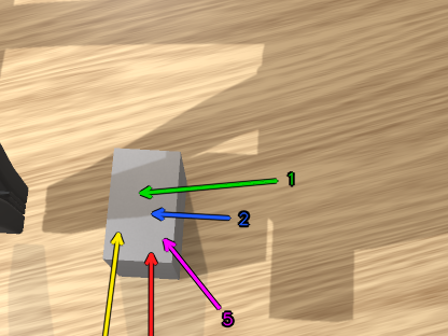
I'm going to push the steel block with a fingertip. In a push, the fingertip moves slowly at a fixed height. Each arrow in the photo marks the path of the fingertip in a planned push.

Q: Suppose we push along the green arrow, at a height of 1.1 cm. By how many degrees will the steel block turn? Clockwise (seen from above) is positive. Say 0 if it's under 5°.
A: -25
